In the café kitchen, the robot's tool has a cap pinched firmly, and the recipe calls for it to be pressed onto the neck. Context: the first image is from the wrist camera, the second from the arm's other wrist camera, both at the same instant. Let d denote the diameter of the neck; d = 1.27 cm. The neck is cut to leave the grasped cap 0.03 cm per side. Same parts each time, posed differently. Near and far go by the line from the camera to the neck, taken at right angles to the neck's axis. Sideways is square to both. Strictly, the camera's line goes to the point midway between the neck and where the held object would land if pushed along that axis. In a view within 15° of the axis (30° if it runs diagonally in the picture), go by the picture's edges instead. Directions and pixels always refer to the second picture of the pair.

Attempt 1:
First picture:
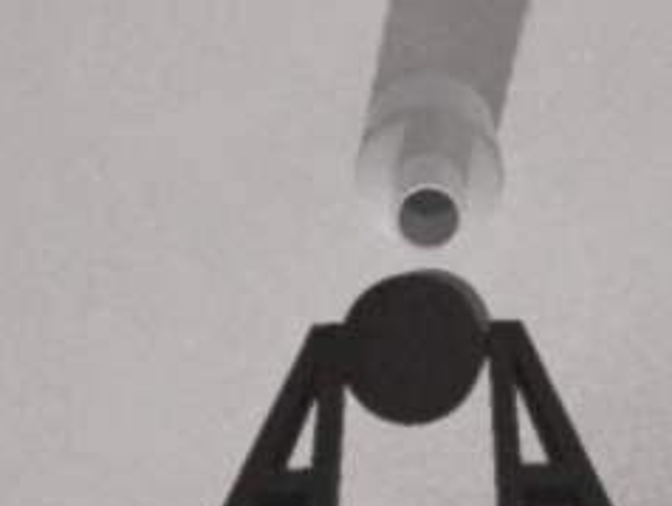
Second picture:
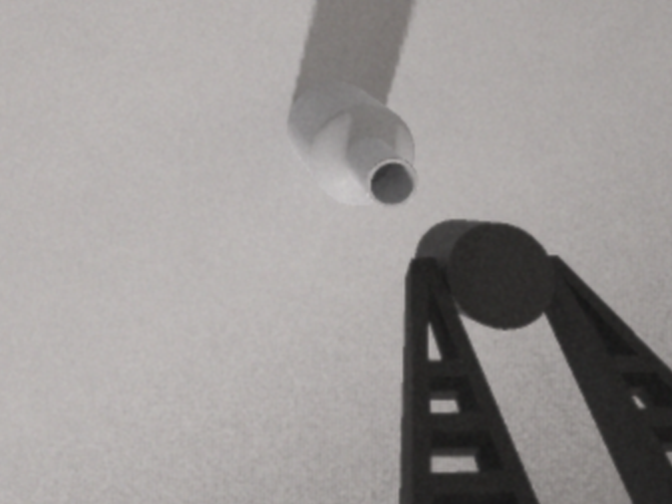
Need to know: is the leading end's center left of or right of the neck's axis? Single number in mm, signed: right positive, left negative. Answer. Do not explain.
+0.2
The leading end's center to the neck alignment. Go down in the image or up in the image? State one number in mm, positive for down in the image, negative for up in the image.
-3.1
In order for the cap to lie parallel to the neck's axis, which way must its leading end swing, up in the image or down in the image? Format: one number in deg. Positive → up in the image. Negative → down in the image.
+20

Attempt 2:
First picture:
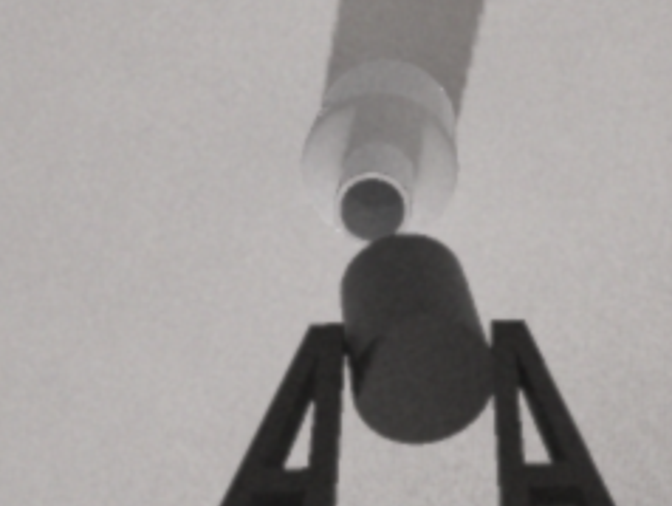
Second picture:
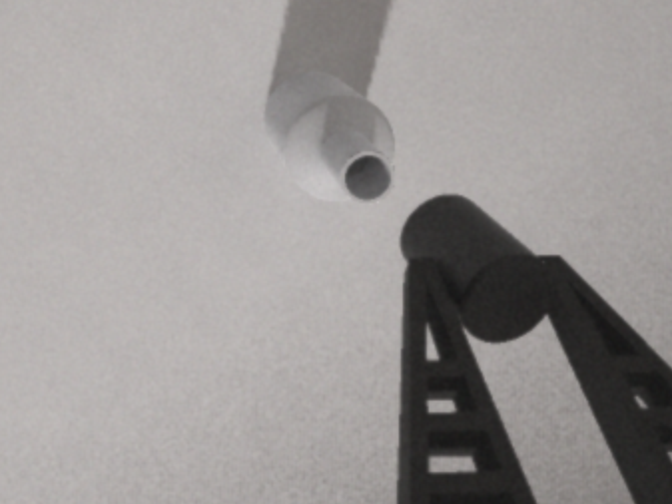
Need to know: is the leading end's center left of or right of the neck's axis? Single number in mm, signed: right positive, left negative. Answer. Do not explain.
+5.6
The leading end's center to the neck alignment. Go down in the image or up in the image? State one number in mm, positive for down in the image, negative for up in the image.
-1.9
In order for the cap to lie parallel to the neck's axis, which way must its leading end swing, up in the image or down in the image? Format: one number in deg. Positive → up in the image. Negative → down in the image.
-8

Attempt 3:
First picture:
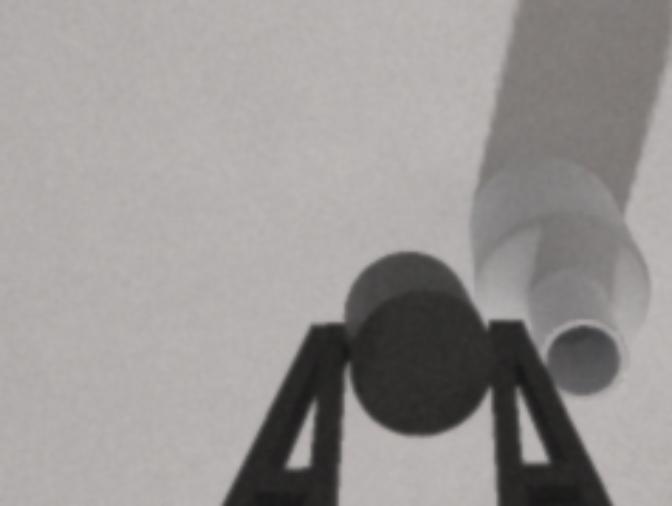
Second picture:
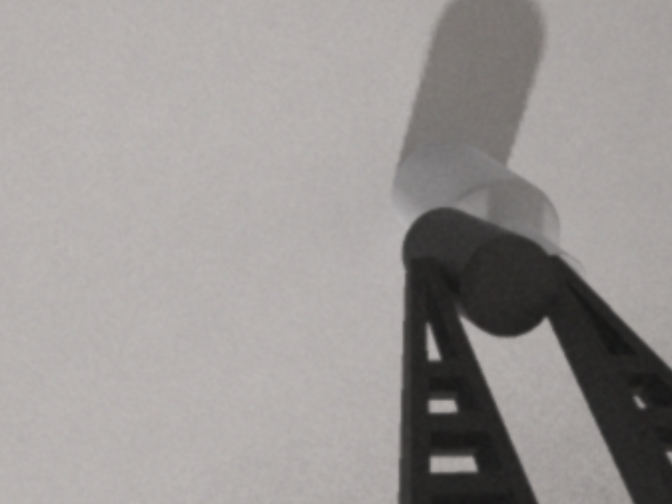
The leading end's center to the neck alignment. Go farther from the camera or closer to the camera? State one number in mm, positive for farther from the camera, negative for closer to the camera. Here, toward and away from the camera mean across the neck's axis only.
+24.0

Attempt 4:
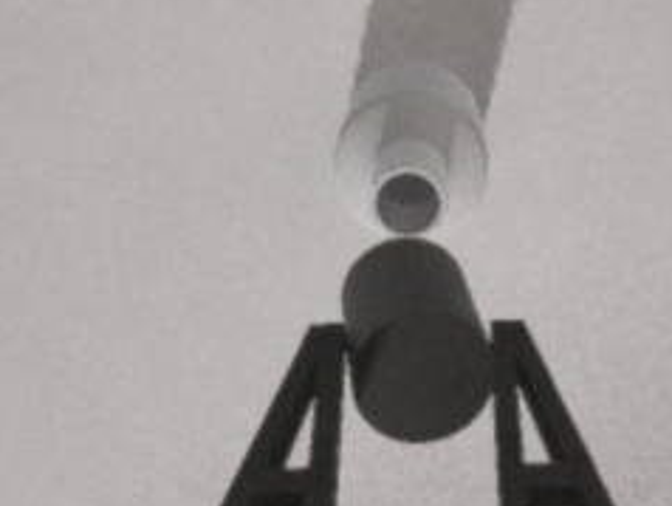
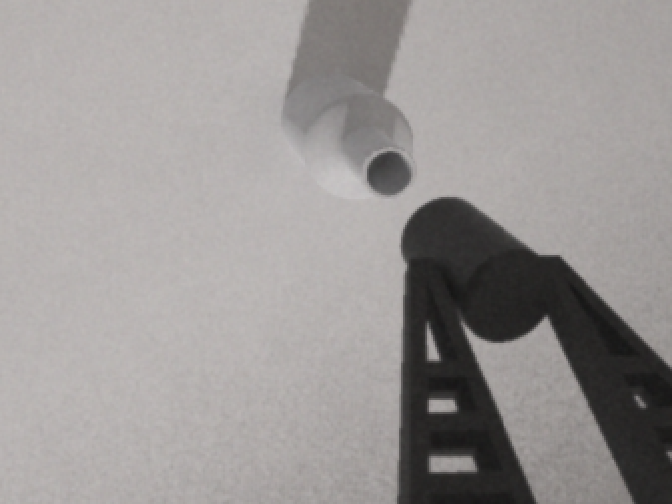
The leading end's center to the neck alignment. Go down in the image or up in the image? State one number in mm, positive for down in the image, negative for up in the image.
-3.4
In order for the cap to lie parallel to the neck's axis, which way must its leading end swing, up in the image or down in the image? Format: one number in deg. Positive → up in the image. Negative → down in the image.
-5
